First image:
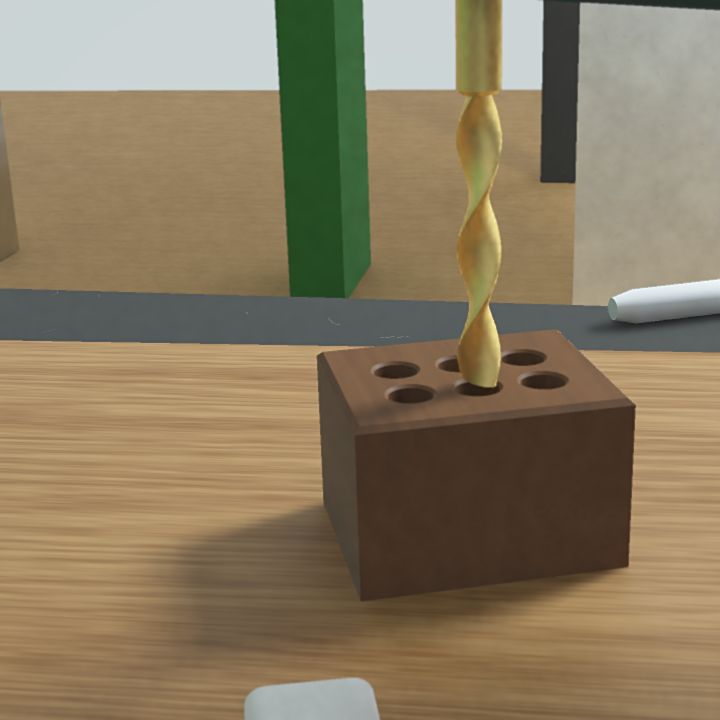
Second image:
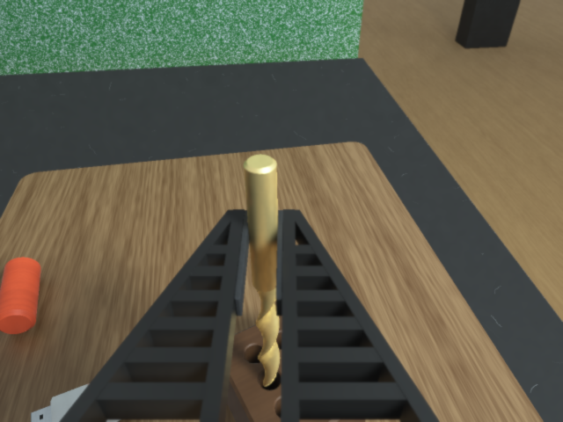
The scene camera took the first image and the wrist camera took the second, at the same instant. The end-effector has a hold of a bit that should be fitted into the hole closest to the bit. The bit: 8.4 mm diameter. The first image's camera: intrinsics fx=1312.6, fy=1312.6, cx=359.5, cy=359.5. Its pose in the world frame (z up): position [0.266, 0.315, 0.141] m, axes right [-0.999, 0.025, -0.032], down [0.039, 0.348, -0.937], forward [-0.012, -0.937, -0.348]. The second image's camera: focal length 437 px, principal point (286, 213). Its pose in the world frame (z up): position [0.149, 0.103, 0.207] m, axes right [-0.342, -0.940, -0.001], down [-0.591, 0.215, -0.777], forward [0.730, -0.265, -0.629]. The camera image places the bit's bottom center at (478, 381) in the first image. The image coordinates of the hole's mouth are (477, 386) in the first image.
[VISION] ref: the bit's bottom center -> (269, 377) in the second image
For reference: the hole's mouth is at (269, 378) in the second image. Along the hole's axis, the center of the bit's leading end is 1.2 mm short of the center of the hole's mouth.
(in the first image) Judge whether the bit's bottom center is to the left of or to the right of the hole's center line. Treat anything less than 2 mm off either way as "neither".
neither
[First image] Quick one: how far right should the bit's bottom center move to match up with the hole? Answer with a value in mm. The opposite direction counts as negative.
-0.3
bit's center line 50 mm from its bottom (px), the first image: (478, 124)
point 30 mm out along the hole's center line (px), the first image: (477, 237)
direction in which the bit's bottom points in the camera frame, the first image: [0.03, 0.94, 0.35]
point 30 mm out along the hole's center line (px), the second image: (267, 333)
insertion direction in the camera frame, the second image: [0.00, 0.78, 0.63]
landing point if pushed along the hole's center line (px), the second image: (269, 379)
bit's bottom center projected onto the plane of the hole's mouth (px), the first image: (478, 386)
